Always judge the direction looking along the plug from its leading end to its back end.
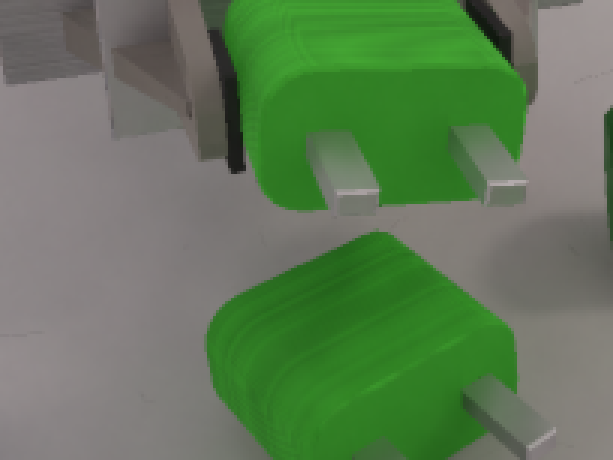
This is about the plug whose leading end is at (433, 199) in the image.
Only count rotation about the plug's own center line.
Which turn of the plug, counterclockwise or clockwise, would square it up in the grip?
Counterclockwise
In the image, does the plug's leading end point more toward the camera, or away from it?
Toward
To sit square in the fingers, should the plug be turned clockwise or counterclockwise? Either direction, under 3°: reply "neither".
Counterclockwise
